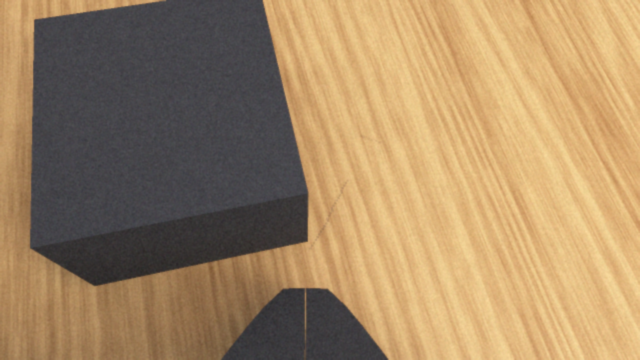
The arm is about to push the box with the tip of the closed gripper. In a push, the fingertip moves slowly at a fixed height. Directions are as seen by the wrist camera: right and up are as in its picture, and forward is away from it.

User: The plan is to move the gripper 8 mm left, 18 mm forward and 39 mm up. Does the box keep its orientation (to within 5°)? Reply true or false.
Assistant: false

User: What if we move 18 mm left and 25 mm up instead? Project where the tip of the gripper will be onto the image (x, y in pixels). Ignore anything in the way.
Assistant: (237, 199)

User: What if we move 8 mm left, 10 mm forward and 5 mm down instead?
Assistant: (276, 302)

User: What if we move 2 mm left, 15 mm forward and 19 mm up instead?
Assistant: (298, 216)
